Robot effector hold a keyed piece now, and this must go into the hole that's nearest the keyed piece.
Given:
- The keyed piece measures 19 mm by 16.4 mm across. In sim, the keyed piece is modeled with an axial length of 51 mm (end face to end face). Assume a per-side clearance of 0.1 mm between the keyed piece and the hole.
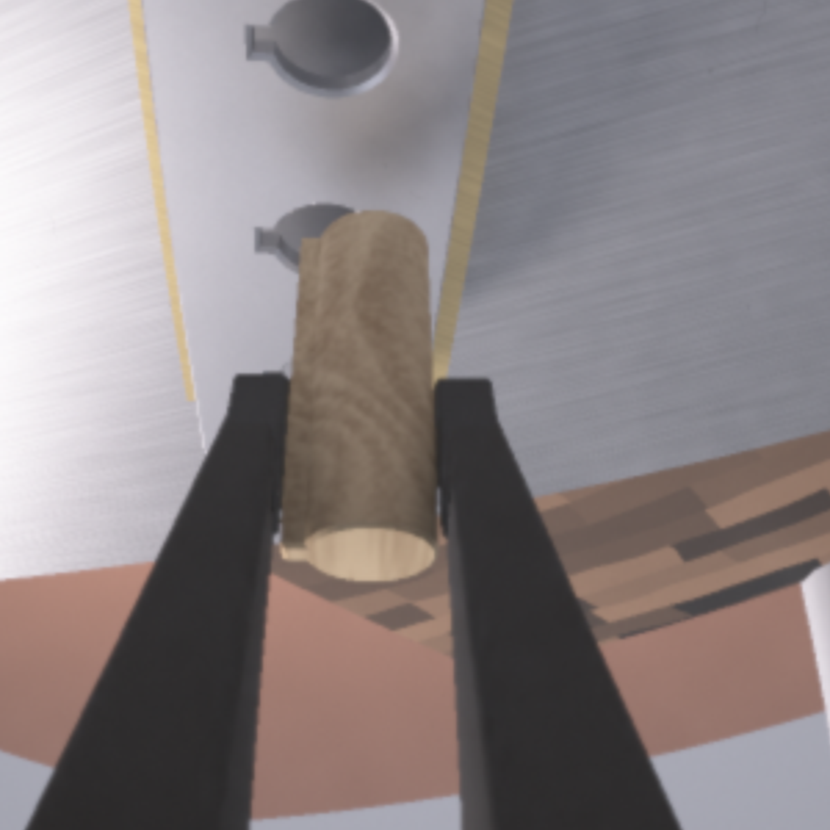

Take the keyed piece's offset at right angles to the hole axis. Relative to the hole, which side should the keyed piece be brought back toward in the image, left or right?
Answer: Left

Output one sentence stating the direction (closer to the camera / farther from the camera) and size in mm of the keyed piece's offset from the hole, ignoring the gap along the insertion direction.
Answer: The keyed piece is 9.4 mm closer to the camera.

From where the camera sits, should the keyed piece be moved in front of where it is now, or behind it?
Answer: behind

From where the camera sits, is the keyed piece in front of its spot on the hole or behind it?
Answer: in front
